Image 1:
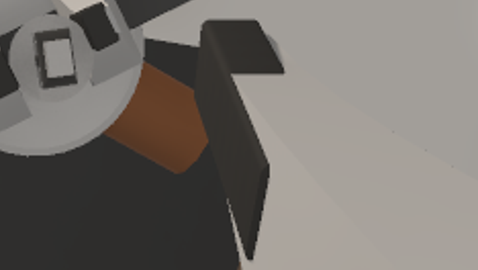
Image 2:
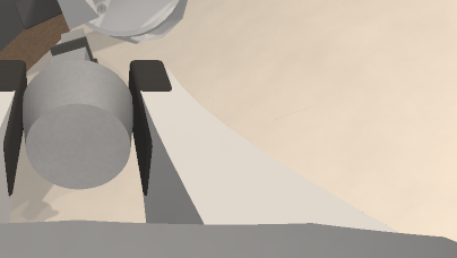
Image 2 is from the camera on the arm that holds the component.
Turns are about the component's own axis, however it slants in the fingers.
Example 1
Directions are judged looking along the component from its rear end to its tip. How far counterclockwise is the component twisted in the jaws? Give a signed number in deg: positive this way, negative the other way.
17

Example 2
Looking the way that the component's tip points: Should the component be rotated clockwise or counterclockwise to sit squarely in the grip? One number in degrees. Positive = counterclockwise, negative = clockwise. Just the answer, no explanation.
-17

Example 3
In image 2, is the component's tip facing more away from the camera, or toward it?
away

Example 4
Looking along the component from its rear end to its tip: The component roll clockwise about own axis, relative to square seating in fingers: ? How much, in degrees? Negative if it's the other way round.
-17
